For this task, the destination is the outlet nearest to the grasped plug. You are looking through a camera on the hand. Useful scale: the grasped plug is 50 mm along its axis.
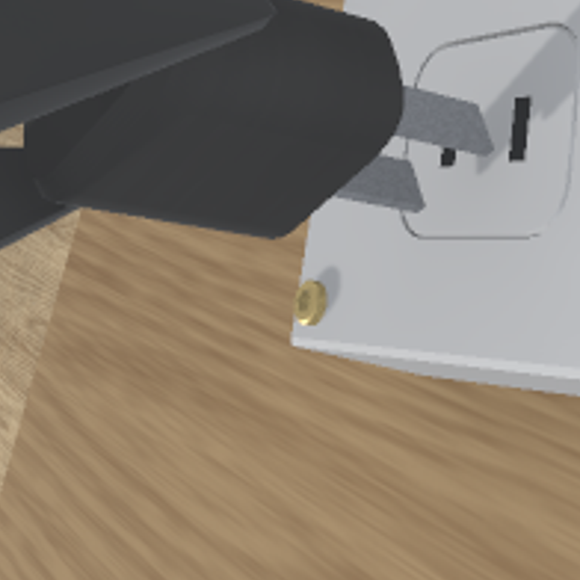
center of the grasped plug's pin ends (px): x=449, y=159
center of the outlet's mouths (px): x=484, y=132
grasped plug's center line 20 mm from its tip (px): x=317, y=130
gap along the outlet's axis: 3.4 mm
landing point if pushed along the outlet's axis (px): x=471, y=166
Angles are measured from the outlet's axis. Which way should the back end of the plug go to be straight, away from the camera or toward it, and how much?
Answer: Away from the camera, 5.7 degrees.
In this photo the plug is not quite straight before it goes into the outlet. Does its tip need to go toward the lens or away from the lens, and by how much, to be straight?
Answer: Toward the lens, 5.7°
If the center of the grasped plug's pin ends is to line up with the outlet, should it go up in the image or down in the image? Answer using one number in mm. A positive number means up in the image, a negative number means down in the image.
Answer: 4.3
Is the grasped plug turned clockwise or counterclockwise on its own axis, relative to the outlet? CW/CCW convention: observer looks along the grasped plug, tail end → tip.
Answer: counterclockwise
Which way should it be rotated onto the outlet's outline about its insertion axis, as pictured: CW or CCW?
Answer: CW
